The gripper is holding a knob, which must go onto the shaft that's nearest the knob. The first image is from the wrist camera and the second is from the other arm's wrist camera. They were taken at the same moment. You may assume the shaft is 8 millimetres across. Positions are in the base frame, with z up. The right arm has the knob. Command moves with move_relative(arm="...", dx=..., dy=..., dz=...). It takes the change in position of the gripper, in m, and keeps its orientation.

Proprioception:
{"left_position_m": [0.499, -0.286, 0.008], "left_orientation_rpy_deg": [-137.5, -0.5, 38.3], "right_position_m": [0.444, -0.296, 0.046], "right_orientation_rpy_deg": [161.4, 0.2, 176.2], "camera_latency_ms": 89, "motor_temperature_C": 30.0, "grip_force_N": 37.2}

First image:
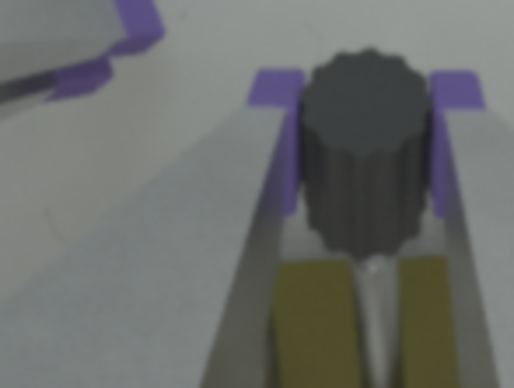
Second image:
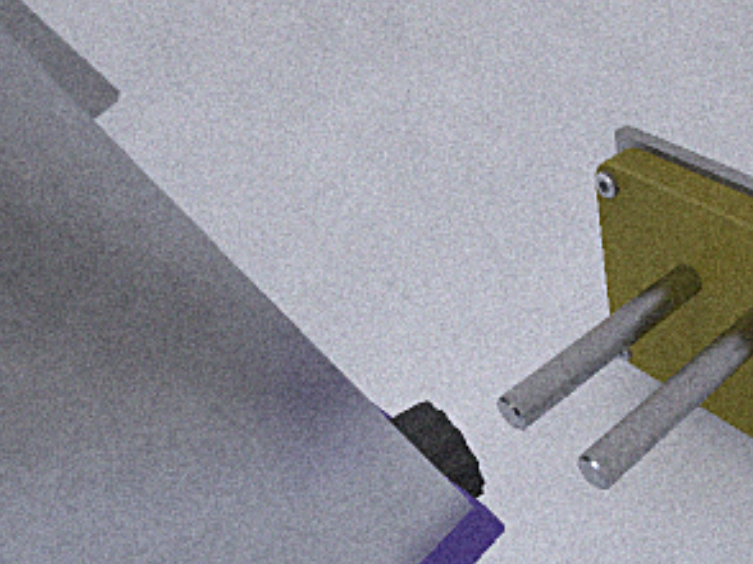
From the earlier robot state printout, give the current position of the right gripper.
[0.444, -0.296, 0.046]

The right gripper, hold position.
move_relative(arm="right", dx=0.000, dy=0.000, dz=0.000)
